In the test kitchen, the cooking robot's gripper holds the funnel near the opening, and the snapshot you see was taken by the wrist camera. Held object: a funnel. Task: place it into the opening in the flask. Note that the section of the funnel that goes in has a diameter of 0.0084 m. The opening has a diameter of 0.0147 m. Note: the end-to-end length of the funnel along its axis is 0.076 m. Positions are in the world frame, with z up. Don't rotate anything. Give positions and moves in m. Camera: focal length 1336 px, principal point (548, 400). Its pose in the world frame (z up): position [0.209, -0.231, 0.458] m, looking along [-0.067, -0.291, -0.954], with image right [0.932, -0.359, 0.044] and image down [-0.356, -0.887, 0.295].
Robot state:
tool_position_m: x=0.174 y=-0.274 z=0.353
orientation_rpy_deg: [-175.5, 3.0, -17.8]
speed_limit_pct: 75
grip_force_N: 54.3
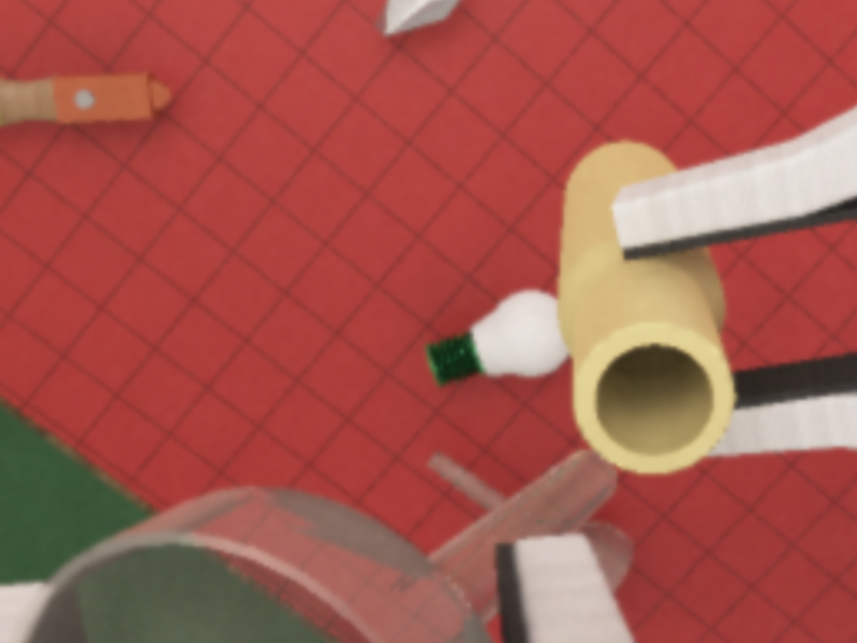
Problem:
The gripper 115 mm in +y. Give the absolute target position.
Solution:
x=0.174 y=-0.159 z=0.353

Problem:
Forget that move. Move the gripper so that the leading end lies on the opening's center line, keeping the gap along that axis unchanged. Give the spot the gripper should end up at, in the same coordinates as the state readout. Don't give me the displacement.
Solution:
x=0.183 y=-0.271 z=0.354
